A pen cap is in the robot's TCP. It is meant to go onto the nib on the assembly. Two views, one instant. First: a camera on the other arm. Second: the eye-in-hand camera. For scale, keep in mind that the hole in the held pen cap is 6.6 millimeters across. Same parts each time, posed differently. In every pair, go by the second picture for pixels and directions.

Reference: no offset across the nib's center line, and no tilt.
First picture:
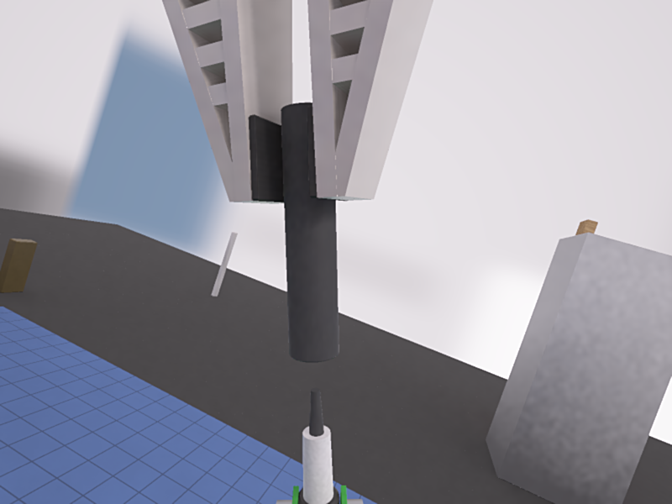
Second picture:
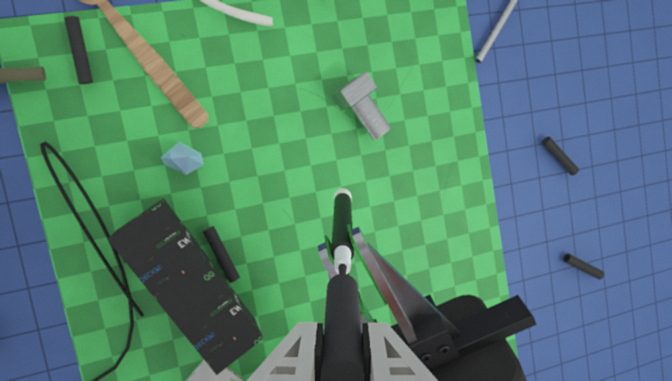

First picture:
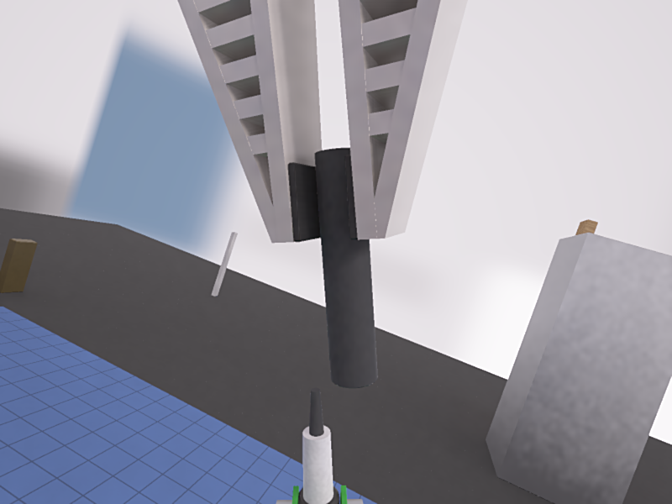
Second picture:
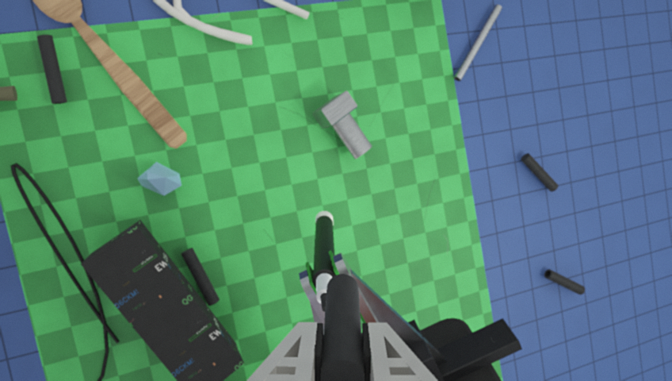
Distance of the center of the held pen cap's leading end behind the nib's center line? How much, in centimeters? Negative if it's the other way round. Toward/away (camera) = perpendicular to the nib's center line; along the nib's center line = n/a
-0.7

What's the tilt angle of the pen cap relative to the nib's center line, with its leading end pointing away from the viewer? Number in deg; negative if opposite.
-1
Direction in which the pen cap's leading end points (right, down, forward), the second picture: [0.01, -0.25, 0.97]

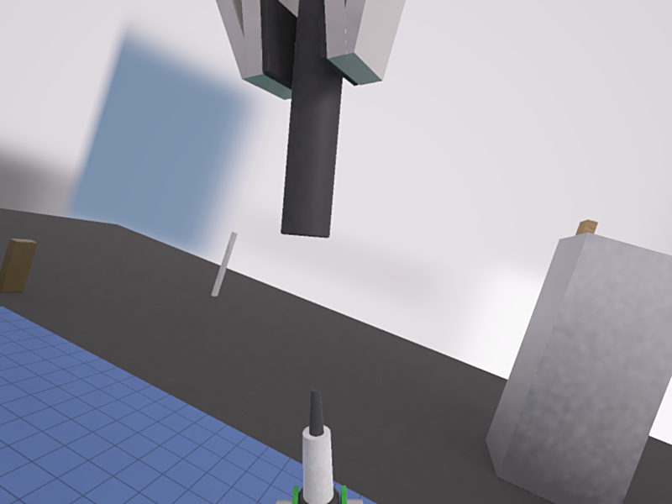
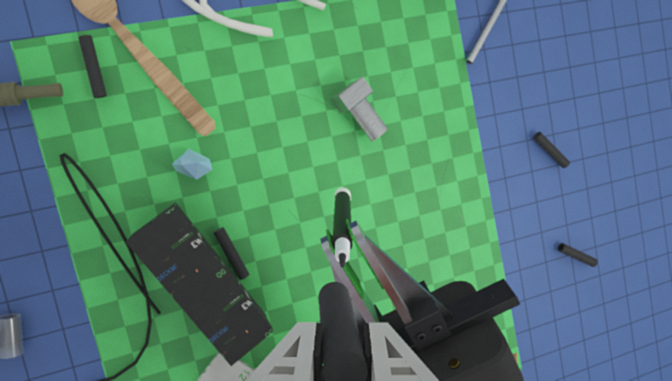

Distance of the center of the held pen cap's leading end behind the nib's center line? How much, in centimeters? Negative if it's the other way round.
-0.2

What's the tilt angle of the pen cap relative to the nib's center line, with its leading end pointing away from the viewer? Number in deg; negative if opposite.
6
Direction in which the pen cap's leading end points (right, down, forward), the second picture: [-0.06, -0.15, 0.99]

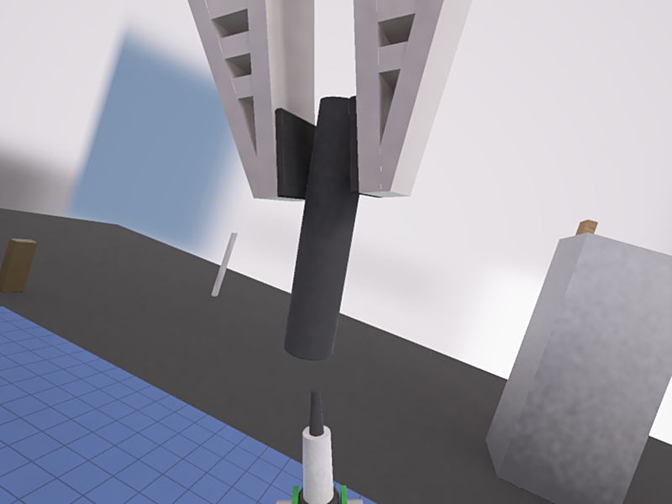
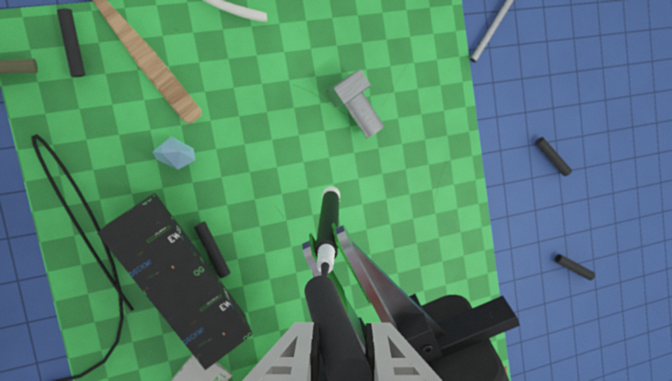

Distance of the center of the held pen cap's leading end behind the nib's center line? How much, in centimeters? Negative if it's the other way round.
0.1

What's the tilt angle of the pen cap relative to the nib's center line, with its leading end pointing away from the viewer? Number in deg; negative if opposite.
2
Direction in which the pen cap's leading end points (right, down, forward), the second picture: [-0.18, -0.23, 0.96]

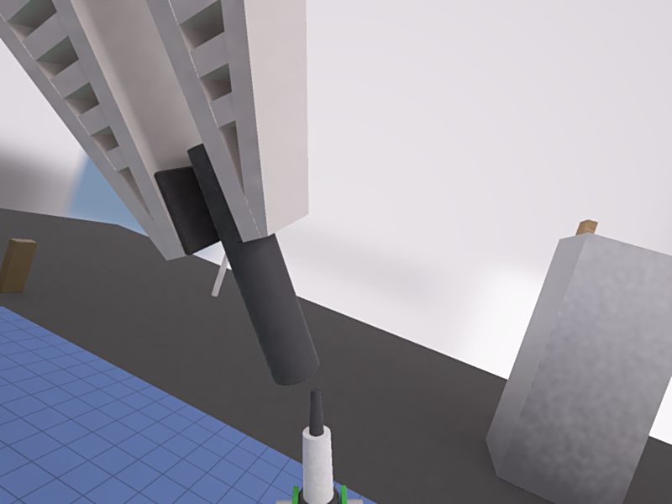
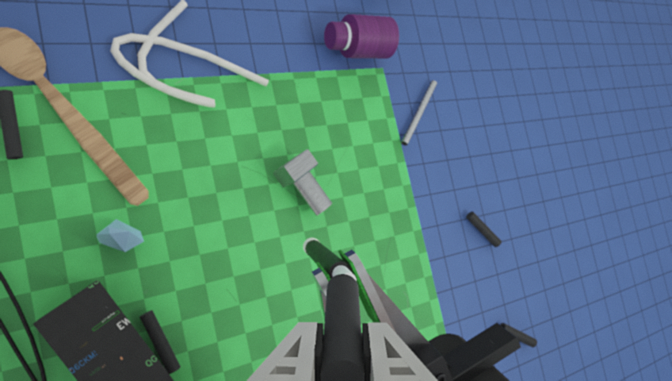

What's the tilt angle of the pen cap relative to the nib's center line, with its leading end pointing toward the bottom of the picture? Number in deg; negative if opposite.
-13
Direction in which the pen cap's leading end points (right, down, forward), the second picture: [0.01, -0.25, 0.97]

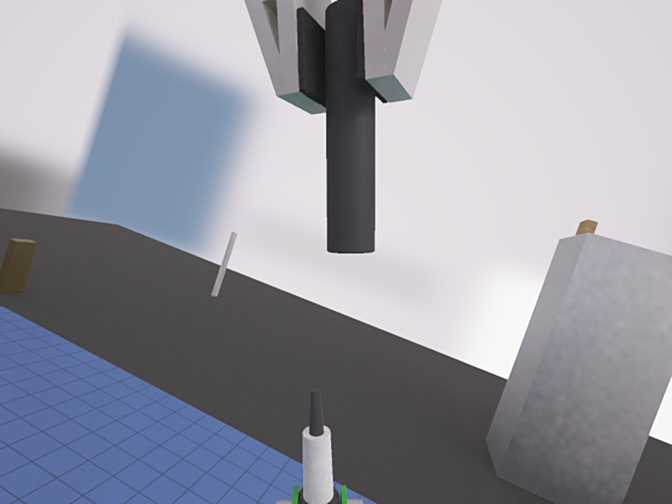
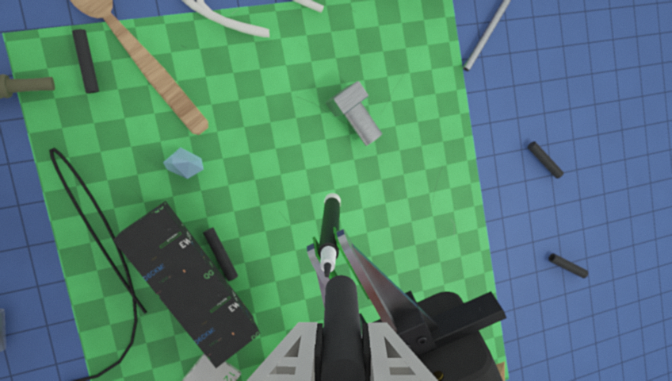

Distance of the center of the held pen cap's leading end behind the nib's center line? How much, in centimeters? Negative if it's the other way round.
-0.7

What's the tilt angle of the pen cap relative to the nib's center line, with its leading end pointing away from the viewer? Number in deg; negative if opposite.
1
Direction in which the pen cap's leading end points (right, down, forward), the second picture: [0.00, -0.23, 0.97]
